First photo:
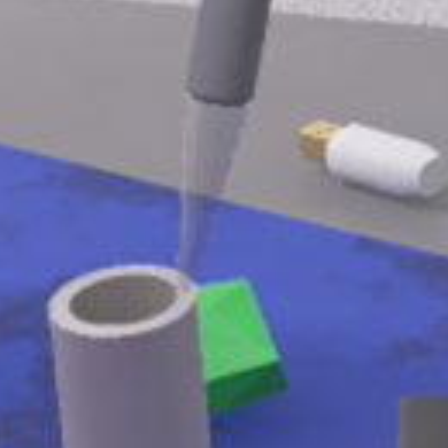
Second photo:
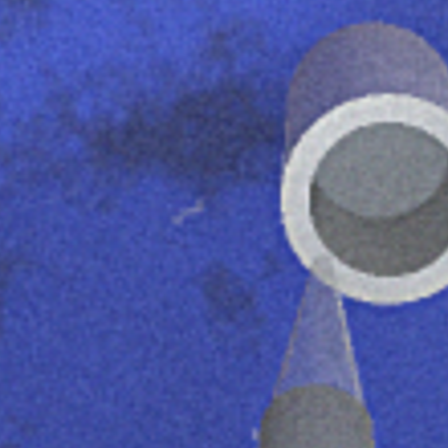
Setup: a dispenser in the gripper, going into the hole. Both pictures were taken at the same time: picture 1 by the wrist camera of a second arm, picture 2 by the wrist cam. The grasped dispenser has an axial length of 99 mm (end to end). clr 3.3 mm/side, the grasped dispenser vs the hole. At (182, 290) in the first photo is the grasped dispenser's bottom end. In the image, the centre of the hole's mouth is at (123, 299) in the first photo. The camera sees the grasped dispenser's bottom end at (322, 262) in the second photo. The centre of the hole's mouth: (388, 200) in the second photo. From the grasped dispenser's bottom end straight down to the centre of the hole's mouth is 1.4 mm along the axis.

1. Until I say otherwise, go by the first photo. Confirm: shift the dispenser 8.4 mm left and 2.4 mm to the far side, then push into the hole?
No. Swing the dispenser's rear end 15 degrees left and 8 degrees to the near side, pivoting on its leading end. Then make that move, and guide it straight in.
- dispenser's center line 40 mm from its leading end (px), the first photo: (233, 13)
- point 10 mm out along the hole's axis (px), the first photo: (117, 234)
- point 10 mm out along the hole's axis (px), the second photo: (392, 221)
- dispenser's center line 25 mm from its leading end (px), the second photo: (317, 407)
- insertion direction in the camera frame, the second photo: [-0.04, -0.38, 0.92]
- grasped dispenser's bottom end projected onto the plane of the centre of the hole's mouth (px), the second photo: (322, 259)
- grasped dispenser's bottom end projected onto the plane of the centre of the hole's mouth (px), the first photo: (183, 299)
